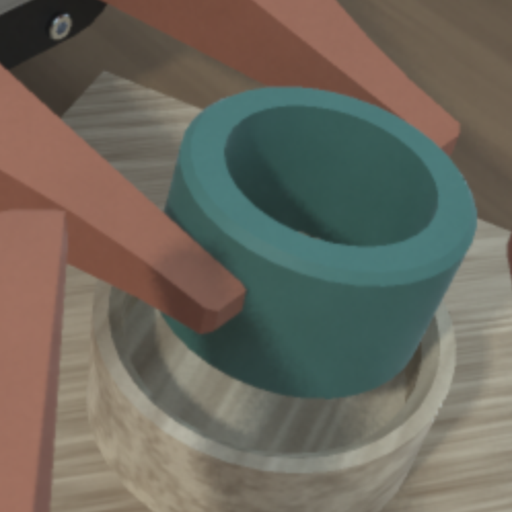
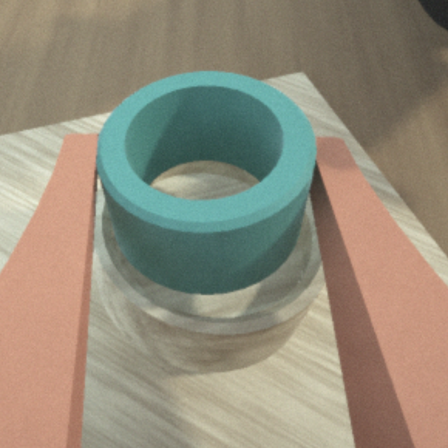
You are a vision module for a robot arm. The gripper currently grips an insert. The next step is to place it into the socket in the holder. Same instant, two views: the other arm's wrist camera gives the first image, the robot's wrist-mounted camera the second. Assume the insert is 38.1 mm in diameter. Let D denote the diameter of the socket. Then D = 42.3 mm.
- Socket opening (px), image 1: [274, 317]
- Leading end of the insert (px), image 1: [285, 292]
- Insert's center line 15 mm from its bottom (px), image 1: [317, 210]
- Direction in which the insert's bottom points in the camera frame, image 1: [-0.17, 0.68, 0.71]
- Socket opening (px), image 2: [211, 219]
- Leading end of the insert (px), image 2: [204, 210]
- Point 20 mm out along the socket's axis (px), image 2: [224, 155]
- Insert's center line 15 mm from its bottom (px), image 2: [203, 162]
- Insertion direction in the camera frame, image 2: [0.01, 0.62, 0.78]
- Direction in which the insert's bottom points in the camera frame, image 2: [0.13, 0.63, 0.77]
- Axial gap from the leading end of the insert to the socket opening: 3.6 mm
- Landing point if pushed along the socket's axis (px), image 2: [202, 220]
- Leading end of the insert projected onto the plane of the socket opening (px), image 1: [281, 308]
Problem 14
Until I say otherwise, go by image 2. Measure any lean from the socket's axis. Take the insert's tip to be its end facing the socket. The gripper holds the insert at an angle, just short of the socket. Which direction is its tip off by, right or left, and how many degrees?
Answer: Right, 7 degrees
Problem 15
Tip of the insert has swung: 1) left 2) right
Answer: 2
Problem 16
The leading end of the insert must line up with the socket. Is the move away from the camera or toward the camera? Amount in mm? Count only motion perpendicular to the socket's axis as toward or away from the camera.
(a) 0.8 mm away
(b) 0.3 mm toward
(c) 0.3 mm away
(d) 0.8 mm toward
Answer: a
